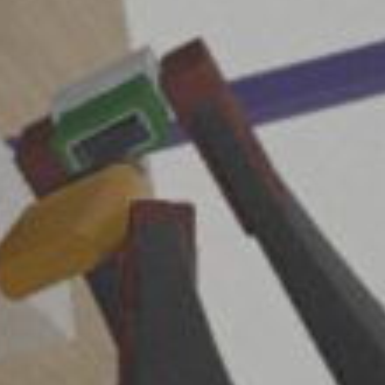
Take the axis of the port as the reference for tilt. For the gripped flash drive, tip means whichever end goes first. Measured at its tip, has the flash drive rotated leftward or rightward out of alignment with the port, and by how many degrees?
Rightward, 9°
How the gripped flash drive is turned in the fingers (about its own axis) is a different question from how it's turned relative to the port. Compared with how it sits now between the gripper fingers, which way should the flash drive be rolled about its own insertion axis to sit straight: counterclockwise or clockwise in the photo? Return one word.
clockwise
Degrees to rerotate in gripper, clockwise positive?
+30°
